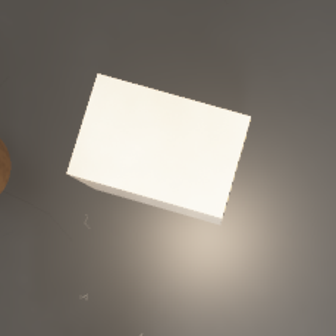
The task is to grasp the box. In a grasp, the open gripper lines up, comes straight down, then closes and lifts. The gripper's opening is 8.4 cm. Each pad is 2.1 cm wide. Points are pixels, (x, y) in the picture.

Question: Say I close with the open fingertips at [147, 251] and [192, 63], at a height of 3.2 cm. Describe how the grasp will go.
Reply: It's held firmly, and lifts cleanly.
